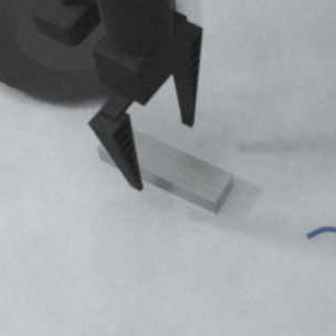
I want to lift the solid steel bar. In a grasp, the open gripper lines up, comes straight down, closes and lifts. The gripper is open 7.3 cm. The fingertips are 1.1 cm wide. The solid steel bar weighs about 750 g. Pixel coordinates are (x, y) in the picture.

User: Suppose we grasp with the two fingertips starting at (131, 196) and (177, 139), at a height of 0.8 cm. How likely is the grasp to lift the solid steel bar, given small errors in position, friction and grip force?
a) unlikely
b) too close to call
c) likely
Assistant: c
